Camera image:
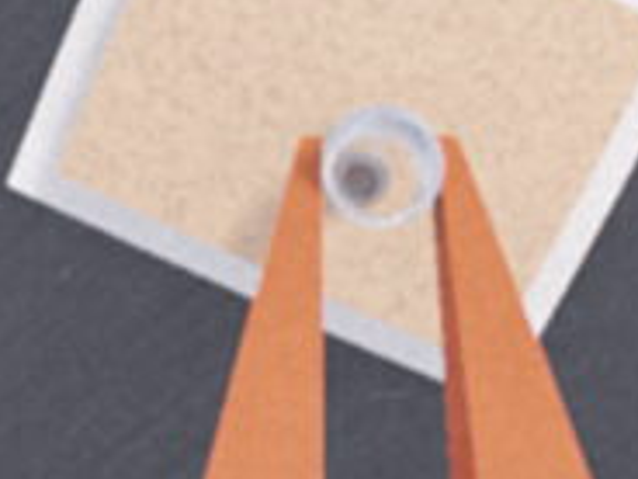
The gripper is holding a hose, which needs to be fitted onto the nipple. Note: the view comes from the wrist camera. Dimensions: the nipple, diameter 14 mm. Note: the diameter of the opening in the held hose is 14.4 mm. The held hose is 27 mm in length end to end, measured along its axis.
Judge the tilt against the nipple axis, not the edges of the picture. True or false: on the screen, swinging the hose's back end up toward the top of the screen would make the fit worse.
True
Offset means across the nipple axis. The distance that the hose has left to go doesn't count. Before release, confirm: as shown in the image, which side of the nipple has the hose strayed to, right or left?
Right
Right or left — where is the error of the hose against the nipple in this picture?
Right
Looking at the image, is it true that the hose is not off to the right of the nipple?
No
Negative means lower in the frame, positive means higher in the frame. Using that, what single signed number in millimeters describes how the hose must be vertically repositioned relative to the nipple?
-5 mm
